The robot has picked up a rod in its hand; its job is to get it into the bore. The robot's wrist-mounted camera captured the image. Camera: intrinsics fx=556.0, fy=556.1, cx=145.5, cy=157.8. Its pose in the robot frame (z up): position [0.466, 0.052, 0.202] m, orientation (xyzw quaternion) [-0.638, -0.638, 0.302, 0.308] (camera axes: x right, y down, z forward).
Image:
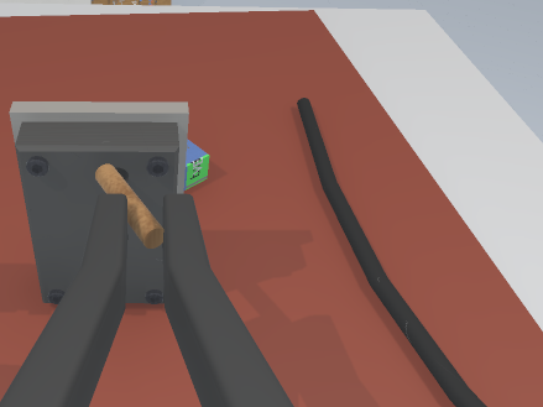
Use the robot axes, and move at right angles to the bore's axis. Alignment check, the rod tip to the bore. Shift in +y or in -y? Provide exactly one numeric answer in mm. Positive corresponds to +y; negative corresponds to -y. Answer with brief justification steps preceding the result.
Move right ≈ 3.2 mm, along [0.00, 1.00, -0.08]
Move away from the camera ≈ 2.6 mm, along [0.00, -0.08, -1.00]
y: 3.2 × 1.0 + 2.6 × -0.08 = 3.0 mm
Final answer: 3.0

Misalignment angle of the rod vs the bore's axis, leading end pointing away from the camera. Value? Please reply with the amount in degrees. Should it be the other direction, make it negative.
8

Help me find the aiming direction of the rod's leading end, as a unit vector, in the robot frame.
[-0.89, -0.45, -0.09]

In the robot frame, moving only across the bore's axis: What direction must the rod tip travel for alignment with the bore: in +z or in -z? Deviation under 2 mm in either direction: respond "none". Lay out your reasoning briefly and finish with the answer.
Move right ≈ 3.2 mm, along [0.00, 1.00, -0.08]
Move away from the camera ≈ 2.6 mm, along [0.00, -0.08, -1.00]
z: 3.2 × -0.08 + 2.6 × -1.0 = -2.9 mm
Final answer: -z

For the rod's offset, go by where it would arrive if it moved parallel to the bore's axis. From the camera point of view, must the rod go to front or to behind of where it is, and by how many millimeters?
To behind, 2.6 mm

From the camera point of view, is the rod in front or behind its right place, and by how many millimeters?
In front, 2.6 mm

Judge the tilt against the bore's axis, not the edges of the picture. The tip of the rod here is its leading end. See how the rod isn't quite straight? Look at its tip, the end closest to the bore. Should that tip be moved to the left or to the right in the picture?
Right

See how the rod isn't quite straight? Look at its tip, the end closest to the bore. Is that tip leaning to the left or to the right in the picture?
Left

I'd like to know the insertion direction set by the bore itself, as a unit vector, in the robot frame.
[-1.00, 0.00, 0.00]

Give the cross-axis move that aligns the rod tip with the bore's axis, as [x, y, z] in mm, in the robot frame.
[0.0, 3.0, -2.8]

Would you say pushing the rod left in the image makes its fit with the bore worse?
Yes

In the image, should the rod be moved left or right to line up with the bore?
Right

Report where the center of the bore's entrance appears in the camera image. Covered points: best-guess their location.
(117, 176)

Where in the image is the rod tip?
(105, 173)

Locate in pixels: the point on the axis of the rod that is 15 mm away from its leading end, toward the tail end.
(129, 205)

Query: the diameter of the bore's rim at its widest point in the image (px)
24

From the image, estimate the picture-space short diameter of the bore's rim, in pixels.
18

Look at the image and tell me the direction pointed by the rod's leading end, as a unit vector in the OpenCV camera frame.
[-0.45, -0.49, 0.74]

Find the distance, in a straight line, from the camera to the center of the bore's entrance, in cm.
14.9 cm

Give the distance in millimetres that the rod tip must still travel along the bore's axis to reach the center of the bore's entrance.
1.9 mm

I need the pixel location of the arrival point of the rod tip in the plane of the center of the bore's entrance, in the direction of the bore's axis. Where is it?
(105, 168)

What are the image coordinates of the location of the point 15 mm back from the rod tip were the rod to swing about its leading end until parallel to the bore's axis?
(101, 213)

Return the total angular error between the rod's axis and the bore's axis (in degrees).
27
